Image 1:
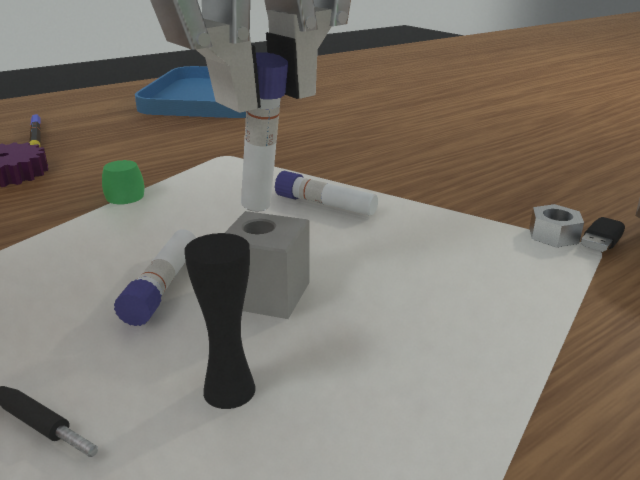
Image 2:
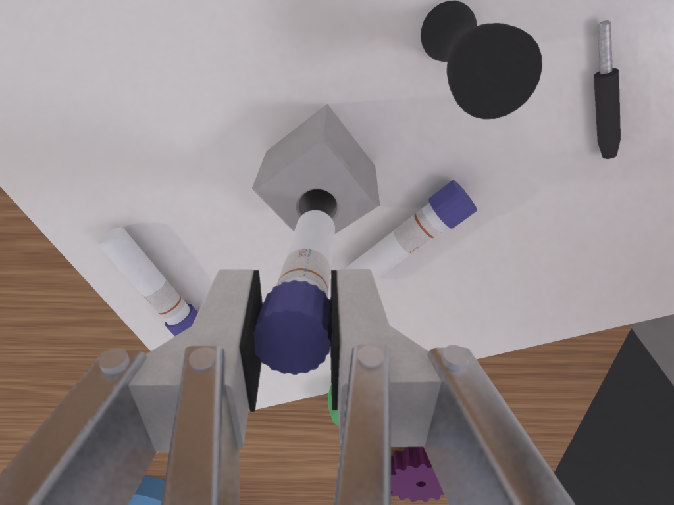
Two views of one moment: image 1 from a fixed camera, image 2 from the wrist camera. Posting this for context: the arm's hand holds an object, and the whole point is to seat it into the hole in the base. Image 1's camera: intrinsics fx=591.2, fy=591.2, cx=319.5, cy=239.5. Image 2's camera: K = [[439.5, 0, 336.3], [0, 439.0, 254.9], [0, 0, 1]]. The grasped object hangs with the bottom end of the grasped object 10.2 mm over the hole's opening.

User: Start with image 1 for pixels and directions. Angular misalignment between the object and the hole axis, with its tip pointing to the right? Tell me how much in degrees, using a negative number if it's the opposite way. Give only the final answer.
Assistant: -6

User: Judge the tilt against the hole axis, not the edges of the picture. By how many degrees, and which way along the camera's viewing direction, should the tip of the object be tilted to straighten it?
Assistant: 9° toward the camera

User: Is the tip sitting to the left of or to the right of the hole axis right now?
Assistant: left

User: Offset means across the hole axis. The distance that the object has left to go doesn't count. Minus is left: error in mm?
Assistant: -0.9 mm

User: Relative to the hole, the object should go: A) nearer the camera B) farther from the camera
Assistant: A

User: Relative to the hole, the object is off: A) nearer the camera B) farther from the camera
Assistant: B
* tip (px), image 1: (255, 204)
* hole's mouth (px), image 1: (258, 226)
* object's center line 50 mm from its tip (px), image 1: (263, 101)
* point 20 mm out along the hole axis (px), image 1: (256, 186)
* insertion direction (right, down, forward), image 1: [-0.01, 0.88, 0.47]
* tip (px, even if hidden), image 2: (316, 227)
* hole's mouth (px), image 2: (317, 207)
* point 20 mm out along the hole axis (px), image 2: (314, 237)
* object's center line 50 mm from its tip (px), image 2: (300, 301)
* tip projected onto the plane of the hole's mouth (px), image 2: (317, 212)
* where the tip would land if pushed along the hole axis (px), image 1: (256, 224)

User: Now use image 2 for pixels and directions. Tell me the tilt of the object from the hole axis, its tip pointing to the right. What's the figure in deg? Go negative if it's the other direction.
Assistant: 2

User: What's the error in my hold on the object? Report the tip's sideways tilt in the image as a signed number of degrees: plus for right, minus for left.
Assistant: 2°

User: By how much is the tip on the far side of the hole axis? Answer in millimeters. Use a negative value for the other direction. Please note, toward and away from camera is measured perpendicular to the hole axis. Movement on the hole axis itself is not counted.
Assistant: 2.1

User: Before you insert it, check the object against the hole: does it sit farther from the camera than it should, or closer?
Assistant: Farther
